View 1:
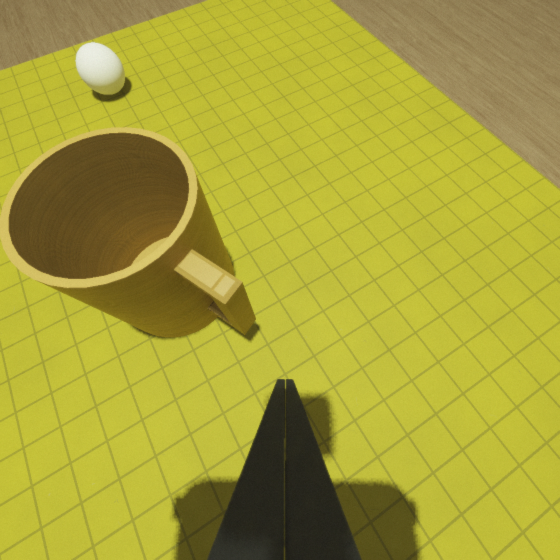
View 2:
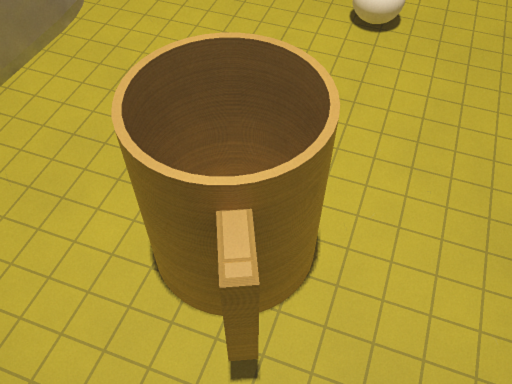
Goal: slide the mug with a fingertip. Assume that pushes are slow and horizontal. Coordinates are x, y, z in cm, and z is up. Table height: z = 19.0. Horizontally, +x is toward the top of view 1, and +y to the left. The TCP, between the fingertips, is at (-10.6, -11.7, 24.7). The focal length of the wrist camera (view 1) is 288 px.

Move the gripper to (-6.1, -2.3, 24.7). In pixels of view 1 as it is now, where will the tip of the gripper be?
(103, 290)

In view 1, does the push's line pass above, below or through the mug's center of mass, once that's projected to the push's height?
Below it

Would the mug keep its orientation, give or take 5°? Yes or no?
No

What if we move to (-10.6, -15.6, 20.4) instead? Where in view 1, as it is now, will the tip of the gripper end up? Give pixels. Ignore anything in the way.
(351, 386)
